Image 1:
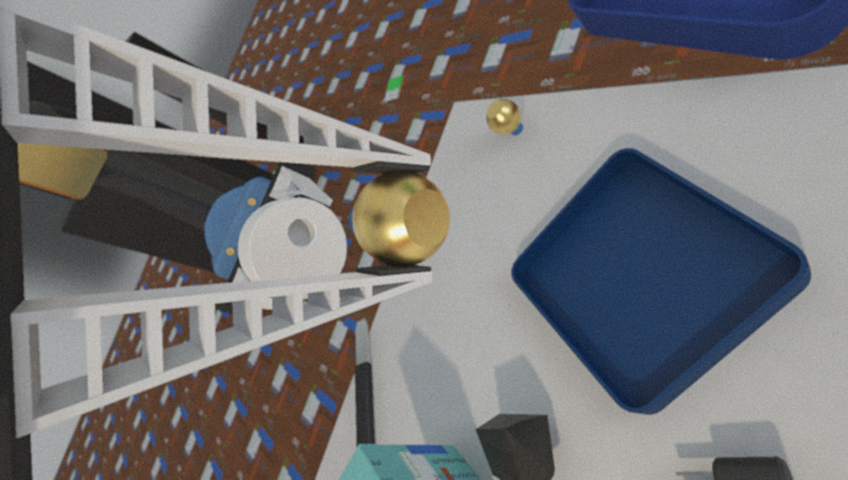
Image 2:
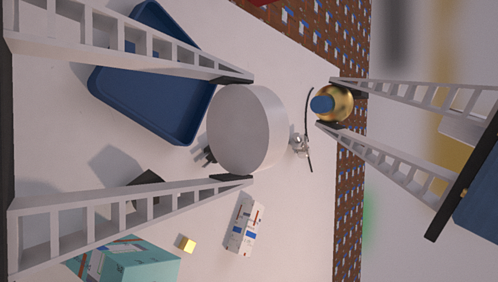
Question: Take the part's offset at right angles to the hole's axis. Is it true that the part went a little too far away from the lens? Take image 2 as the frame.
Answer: No
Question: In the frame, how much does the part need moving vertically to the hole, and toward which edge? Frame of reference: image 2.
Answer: 3.2 mm, toward the bottom edge
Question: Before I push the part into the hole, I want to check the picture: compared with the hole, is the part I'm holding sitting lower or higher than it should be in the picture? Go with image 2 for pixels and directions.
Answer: higher
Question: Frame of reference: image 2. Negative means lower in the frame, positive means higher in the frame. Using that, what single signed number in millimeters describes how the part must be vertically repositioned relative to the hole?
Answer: -3.2 mm
